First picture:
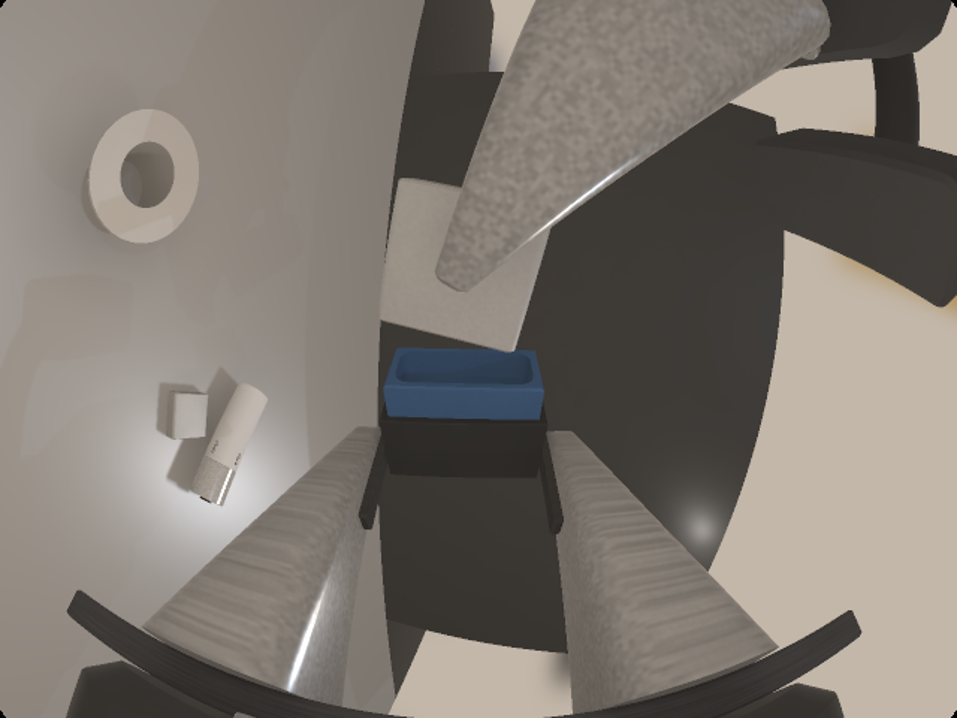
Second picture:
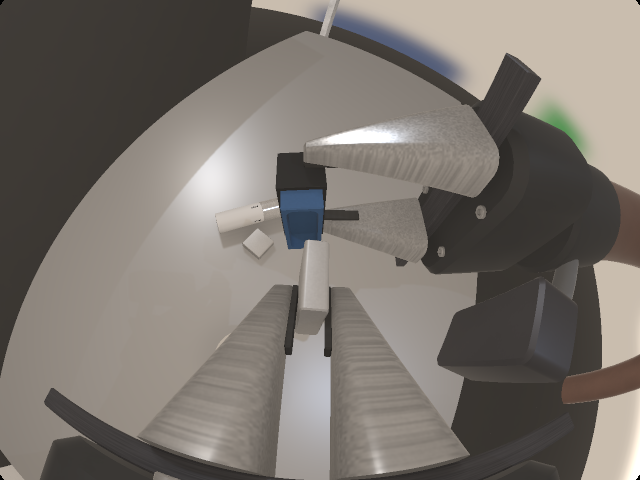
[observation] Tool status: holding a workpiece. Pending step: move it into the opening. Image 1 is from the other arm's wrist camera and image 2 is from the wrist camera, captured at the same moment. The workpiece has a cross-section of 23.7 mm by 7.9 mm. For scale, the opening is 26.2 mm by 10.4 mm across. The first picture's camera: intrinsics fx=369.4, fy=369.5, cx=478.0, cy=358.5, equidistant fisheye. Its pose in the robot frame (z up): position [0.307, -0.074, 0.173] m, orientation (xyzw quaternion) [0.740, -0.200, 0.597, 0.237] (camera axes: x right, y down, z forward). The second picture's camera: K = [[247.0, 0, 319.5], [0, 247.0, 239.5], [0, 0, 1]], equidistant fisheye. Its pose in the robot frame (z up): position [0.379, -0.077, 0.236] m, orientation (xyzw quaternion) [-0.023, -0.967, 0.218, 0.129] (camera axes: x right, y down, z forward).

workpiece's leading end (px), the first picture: (447, 328)
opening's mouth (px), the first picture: (464, 366)
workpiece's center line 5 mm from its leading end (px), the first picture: (453, 301)
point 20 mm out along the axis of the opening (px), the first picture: (465, 268)
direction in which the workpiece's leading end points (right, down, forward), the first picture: [-0.22, 0.86, 0.46]
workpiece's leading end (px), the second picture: (312, 260)
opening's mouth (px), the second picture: (303, 231)
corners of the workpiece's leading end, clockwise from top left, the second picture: (306, 239), (328, 241), (318, 277), (300, 275)
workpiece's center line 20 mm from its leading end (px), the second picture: (310, 313)
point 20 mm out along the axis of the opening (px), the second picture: (305, 285)
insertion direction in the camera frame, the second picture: [-0.07, -0.89, 0.45]
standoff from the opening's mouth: 10 mm
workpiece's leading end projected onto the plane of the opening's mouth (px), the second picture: (311, 235)
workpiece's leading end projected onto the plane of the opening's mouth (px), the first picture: (448, 375)
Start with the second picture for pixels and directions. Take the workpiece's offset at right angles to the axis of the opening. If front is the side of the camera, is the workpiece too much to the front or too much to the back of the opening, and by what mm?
Too much to the back, 3 mm.
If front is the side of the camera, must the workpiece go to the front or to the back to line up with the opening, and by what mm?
To the front, 3 mm.
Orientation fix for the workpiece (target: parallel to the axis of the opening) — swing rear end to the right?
yes
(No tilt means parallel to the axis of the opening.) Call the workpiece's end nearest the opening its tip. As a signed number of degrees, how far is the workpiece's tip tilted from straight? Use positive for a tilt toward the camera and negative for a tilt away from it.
-12°
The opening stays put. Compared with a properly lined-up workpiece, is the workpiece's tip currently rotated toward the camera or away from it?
The tip is rotated 12° away from the camera.
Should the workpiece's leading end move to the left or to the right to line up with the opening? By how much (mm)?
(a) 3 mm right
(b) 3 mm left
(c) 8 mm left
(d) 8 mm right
b
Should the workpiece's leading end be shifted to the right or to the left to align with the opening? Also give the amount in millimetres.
left, 3 mm
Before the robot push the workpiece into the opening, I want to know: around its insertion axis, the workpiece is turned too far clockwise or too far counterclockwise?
Too far clockwise
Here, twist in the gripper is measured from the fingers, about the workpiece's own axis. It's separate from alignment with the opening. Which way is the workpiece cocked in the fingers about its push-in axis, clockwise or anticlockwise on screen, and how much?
clockwise, 7°
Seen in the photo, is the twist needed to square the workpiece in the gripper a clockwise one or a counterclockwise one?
It's a counterclockwise twist.
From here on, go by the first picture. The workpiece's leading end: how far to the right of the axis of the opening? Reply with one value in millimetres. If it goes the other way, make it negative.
-3
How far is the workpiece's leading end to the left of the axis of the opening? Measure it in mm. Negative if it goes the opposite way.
3
